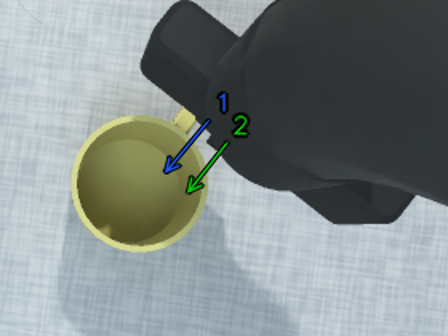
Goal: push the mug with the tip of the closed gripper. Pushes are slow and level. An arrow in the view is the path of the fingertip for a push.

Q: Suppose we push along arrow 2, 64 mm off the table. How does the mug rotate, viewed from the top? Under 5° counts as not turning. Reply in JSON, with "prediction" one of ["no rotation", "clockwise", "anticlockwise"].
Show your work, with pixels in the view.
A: The push goes from (227, 142) to (188, 191).
In the view, it goes mostly down.
The center of mass is at (137, 181). Projected to the push's height, it's at (141, 178).
The push's line passes right of the center of mass.
Pushing down, right of the center of mass, turns it clockwise.
Answer: {"prediction": "clockwise"}
